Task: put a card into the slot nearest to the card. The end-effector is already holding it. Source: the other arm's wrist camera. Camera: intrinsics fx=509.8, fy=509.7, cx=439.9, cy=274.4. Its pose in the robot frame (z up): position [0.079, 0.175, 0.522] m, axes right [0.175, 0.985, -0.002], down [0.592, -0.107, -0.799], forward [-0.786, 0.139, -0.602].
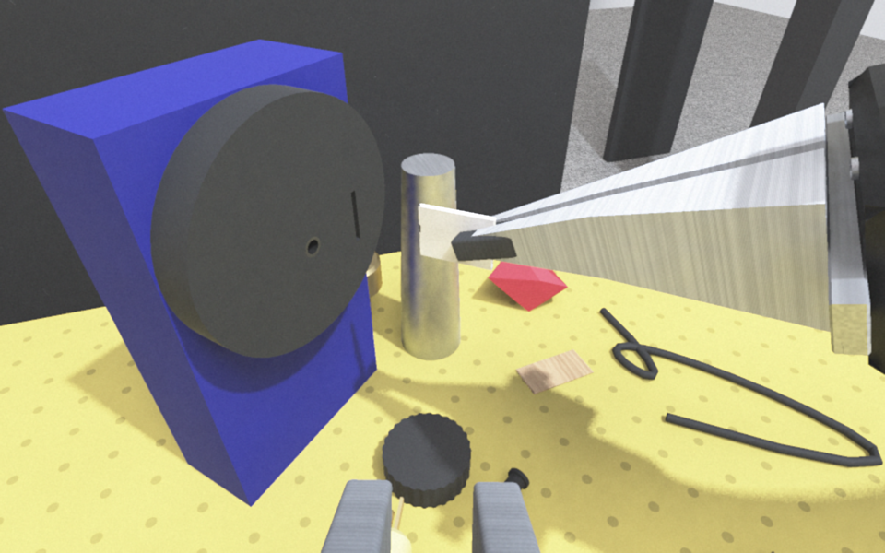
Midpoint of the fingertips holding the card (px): x=466, y=238
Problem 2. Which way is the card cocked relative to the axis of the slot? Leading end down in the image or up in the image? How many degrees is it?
6° down
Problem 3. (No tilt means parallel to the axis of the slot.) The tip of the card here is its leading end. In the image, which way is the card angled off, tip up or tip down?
Tip down
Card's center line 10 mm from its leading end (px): x=442, y=234
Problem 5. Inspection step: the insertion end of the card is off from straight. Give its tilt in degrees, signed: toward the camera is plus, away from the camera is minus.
6°
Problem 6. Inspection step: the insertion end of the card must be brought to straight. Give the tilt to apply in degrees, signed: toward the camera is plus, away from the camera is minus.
-6°
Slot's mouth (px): x=355, y=216
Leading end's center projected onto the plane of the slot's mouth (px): x=359, y=210
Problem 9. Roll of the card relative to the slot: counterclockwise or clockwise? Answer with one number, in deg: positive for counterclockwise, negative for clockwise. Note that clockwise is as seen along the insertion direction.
1
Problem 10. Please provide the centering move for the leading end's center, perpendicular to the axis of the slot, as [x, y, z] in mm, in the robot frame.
[2.0, -1.7, -1.6]
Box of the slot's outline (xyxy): [350, 190, 360, 241]
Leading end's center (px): x=420, y=229
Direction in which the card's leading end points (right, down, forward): [-0.93, -0.22, 0.31]
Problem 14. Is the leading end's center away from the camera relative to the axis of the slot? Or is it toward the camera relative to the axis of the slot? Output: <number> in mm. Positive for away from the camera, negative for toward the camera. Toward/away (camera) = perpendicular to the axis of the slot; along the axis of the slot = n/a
1
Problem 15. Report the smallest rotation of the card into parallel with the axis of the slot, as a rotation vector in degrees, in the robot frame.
[0, 0, -8]
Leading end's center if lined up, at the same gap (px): x=416, y=236
